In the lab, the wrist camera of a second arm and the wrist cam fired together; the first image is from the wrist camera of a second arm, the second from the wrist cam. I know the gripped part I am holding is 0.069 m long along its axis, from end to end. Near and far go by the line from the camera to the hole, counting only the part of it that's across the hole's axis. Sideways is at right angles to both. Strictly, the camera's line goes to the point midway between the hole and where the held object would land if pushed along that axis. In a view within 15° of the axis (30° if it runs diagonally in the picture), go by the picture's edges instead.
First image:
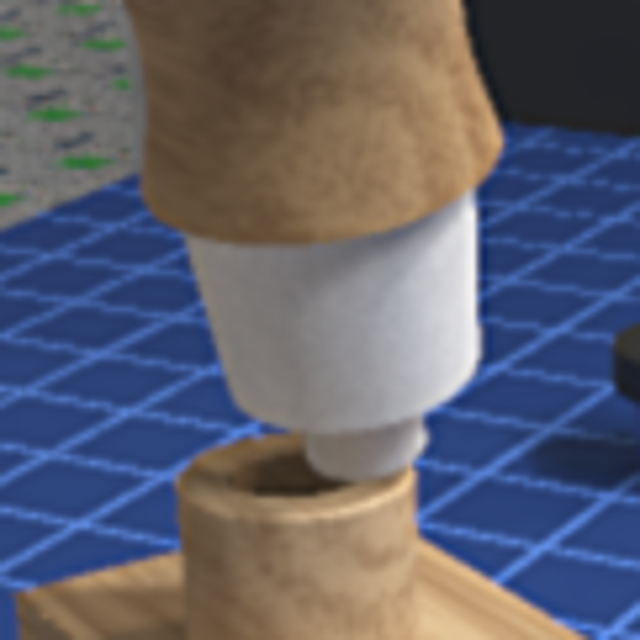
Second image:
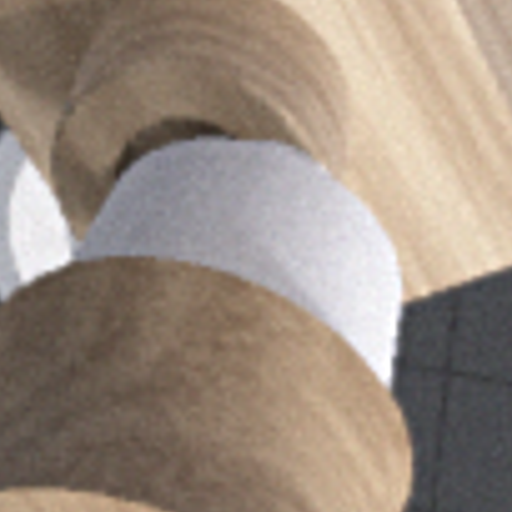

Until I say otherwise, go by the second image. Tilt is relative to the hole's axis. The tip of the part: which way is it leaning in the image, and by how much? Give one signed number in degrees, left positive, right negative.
-3°
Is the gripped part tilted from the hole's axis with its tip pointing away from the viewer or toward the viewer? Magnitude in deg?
toward, 11°
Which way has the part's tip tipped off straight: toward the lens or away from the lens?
Toward the lens, by 11°.
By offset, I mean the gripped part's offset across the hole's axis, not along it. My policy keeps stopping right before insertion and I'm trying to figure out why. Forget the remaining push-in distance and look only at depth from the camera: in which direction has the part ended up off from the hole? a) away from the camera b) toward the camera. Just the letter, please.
b
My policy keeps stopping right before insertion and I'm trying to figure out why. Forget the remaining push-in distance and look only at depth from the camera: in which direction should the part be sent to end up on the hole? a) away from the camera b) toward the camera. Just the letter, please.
a
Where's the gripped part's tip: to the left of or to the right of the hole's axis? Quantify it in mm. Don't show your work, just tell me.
right, 4.9 mm
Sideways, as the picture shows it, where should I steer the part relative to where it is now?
Further left
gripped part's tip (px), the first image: (366, 449)
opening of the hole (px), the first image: (294, 471)
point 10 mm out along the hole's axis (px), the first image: (286, 340)
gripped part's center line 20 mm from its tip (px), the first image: (327, 201)
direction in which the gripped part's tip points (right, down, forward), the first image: [0.12, 0.77, 0.63]
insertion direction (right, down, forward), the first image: [0.03, 0.88, 0.48]
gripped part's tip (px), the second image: (277, 196)
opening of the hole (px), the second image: (193, 194)
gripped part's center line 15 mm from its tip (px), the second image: (227, 343)
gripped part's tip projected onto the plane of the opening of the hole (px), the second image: (279, 189)
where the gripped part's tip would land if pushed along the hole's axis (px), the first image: (367, 462)
